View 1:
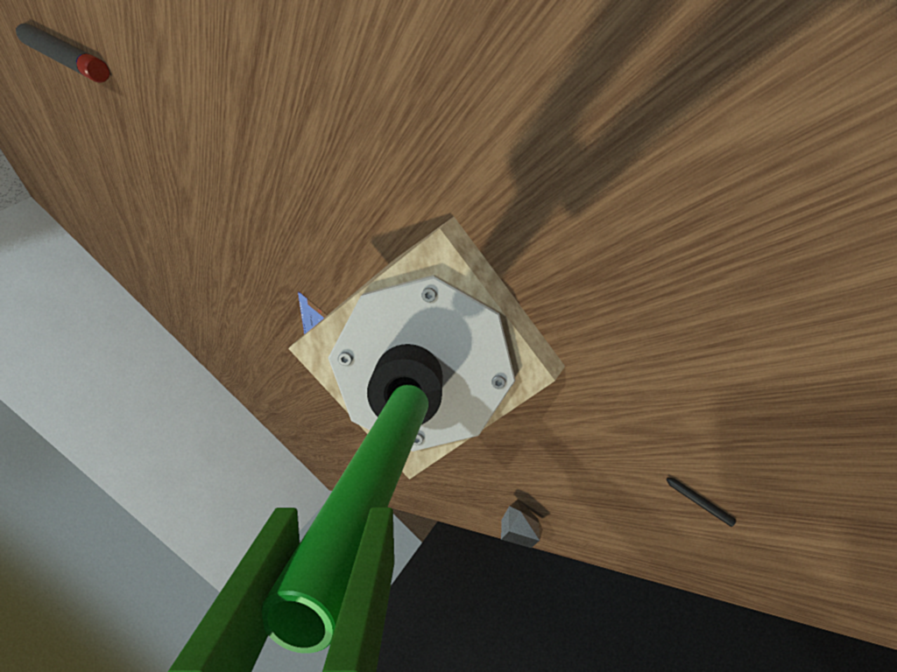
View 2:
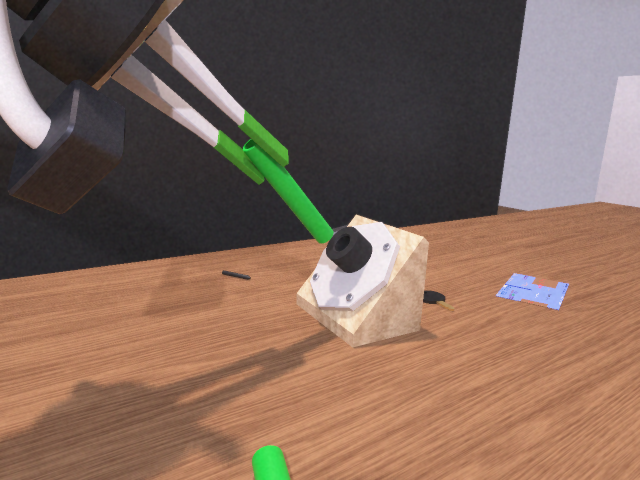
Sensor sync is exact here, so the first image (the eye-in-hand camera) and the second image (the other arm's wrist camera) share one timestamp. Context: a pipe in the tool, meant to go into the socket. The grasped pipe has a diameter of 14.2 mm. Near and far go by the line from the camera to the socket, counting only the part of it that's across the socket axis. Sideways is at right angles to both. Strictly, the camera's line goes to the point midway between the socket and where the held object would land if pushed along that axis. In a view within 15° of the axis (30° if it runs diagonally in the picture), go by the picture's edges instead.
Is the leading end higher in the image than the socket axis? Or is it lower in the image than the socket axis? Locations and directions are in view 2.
Lower
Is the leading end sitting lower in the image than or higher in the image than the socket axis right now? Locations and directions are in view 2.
Lower
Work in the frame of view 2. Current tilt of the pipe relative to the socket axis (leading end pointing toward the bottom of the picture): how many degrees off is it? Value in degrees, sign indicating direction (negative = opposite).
7
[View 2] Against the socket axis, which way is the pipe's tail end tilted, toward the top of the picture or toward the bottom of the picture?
Up
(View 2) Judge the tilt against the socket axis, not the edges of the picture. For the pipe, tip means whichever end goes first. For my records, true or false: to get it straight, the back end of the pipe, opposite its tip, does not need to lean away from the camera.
False
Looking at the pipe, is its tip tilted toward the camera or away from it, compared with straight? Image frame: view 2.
away
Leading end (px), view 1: (409,402)
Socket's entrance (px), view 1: (404,394)
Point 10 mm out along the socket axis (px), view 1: (402,405)
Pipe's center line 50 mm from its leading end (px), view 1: (367,484)
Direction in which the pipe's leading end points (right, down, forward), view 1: [0.14, -0.29, 0.95]
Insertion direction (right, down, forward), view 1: [0.00, -0.30, 0.96]
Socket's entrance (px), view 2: (341,242)
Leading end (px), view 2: (325,236)
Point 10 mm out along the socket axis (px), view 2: (333,235)
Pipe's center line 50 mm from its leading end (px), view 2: (287,189)
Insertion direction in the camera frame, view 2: [0.62, 0.57, 0.53]
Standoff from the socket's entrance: 16 mm
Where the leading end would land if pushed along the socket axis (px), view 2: (338,248)
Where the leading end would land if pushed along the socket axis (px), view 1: (412,385)
